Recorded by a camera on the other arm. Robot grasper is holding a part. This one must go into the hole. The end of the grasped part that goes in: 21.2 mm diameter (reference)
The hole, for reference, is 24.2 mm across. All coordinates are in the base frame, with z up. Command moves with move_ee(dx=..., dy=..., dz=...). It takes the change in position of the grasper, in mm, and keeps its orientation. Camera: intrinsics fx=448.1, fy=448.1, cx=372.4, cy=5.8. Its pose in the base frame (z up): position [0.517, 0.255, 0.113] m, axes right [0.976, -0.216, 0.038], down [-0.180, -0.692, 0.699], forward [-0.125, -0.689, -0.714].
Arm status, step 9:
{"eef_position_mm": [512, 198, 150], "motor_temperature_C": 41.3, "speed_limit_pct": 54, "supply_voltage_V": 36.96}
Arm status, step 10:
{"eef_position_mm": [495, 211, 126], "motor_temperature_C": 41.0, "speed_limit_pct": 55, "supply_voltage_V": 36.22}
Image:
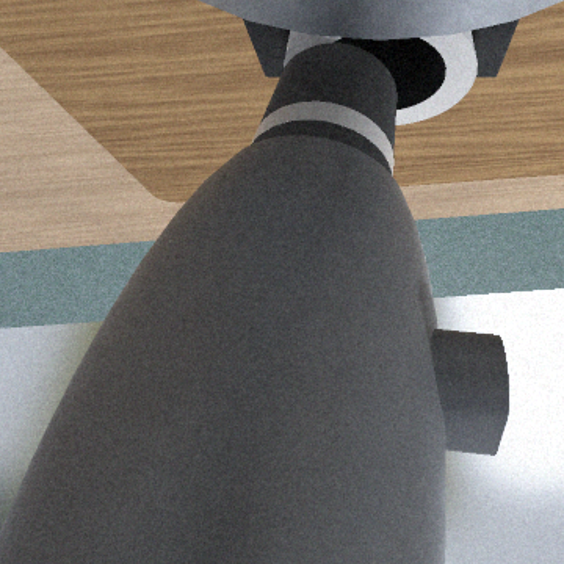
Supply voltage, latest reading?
36.22 V
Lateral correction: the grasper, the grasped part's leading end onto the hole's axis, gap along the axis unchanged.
move_ee(dx=8, dy=-1, dz=0)
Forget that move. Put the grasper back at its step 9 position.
move_ee(dx=17, dy=-13, dz=24)
